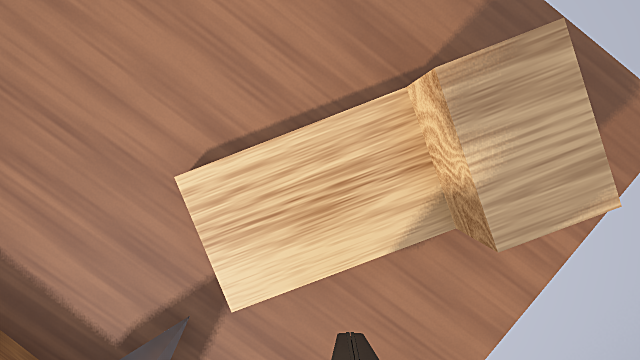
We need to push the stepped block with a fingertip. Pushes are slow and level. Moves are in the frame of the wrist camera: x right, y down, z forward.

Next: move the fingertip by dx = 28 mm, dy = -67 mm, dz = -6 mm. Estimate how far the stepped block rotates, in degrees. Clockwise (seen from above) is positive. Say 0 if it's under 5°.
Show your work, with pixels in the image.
The push goes from [349, 338] to [448, 114].
In the image, it goes mostly up.
The center of mass is at [417, 166]. Projected to the push's height, it's at [429, 168].
The push's line passes through the center of mass.
Pushing up, through the center of mass, slides it with almost no turn.
Answer: 0
